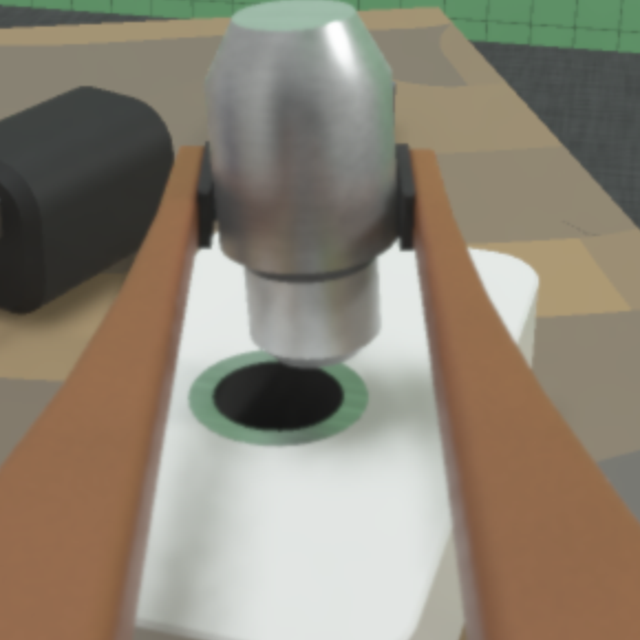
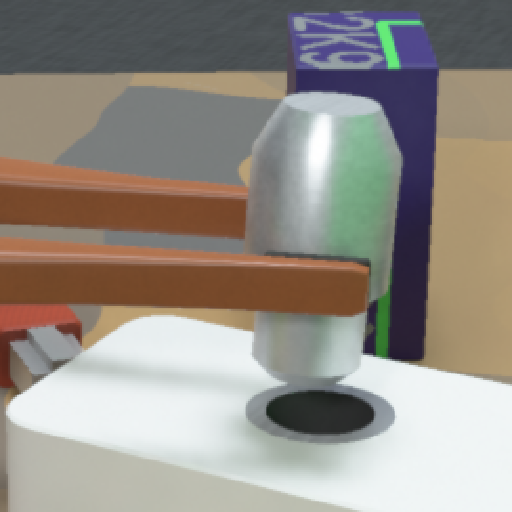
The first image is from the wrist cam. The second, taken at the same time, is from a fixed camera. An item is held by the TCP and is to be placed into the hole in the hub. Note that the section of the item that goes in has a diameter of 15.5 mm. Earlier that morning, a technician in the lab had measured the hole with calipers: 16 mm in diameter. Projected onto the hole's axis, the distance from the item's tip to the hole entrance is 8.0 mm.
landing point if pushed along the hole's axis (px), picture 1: (316, 403)
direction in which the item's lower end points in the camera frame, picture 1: [0.05, 0.93, 0.35]
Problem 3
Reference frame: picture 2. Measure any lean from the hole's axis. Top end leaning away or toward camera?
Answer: away
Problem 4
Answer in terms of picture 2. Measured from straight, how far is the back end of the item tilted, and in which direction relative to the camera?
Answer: 4°, away from the camera
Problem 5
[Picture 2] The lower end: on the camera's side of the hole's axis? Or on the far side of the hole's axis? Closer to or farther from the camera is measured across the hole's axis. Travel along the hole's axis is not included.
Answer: camera's side
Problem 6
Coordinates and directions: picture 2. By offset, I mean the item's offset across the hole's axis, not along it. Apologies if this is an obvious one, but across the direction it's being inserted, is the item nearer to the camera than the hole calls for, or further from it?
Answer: nearer
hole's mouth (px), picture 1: (278, 395)
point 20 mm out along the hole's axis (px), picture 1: (278, 247)
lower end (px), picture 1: (316, 345)
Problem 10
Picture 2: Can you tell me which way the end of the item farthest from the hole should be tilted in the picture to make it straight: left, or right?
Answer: Left
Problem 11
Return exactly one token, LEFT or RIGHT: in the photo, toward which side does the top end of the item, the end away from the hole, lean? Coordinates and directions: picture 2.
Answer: RIGHT
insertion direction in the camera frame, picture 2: [0.05, 0.93, 0.37]
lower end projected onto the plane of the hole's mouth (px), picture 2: (302, 423)
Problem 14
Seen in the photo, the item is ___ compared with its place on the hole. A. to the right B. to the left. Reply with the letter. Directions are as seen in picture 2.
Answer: B
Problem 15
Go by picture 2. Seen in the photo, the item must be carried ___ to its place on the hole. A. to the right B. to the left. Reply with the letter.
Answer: A
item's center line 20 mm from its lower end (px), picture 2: (317, 241)
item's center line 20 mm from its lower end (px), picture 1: (305, 187)
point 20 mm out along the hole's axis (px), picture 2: (324, 286)
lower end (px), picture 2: (304, 373)
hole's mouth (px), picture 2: (320, 412)
